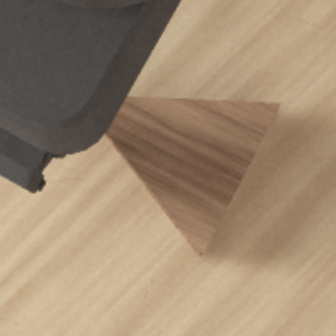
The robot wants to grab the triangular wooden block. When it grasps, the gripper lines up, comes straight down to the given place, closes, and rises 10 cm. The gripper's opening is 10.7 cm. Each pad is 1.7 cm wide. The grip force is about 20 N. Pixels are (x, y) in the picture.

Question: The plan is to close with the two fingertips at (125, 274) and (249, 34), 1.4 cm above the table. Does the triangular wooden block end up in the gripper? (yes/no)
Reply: yes
